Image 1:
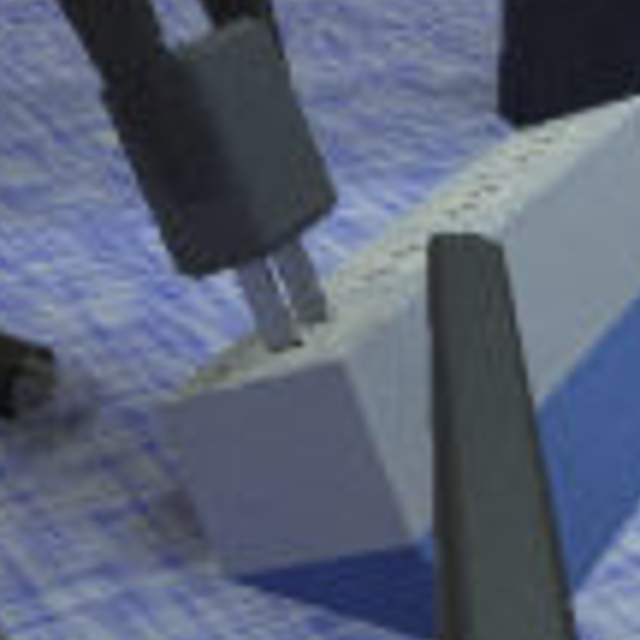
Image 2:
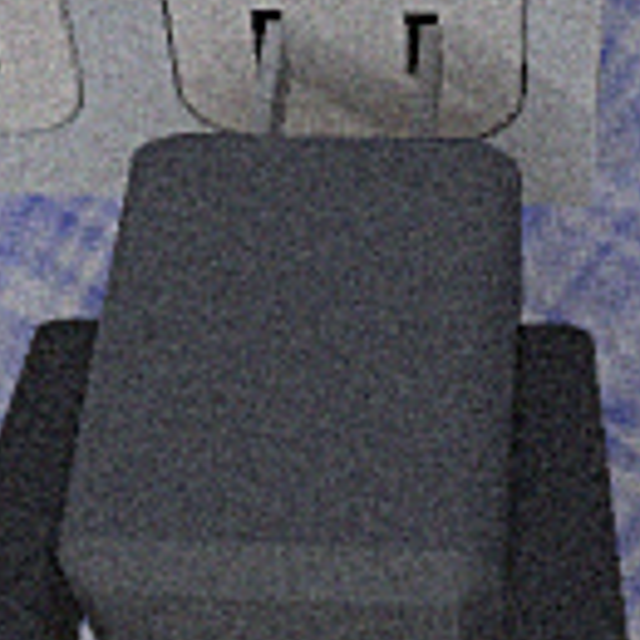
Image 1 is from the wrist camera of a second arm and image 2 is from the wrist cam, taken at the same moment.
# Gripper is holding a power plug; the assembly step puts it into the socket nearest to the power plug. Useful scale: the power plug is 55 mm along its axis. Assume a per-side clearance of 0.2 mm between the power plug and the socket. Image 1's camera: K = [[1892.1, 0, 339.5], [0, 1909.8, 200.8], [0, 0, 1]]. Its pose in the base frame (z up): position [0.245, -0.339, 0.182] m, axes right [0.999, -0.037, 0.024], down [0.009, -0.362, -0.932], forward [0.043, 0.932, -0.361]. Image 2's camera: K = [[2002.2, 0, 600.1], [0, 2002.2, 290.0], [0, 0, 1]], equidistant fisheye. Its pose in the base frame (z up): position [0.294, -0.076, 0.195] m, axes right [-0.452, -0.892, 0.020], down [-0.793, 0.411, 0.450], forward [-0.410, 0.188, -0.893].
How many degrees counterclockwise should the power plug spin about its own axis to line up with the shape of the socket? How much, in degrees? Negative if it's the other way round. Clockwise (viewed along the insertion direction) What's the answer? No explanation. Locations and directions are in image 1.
-1
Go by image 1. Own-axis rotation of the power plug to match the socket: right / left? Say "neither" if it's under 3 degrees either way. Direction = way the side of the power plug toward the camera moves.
neither
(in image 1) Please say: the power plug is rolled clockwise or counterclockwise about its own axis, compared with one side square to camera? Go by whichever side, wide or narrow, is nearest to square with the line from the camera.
Clockwise
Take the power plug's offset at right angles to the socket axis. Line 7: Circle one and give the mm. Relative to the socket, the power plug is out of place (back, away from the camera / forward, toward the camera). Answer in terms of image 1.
Forward, toward the camera, 1 mm
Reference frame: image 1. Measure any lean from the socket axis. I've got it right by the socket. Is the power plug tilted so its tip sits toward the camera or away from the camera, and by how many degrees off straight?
Tip toward the camera, 2°
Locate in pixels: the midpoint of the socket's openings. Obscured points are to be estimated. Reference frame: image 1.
(303, 334)
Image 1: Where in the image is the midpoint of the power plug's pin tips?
(301, 333)
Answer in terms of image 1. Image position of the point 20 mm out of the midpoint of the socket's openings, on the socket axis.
(261, 229)
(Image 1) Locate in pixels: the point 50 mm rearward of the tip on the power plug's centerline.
(189, 70)
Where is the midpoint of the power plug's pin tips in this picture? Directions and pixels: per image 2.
(356, 45)
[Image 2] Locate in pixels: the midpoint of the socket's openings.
(345, 44)
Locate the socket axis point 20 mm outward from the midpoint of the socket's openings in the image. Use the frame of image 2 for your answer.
(324, 231)
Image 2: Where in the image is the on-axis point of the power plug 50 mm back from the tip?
(291, 591)
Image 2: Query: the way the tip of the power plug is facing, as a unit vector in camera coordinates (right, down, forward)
[0.02, -0.81, 0.58]
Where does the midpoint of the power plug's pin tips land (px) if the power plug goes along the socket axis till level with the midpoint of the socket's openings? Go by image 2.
(356, 41)
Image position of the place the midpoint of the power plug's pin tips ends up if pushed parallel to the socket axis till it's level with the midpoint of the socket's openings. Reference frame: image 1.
(302, 335)
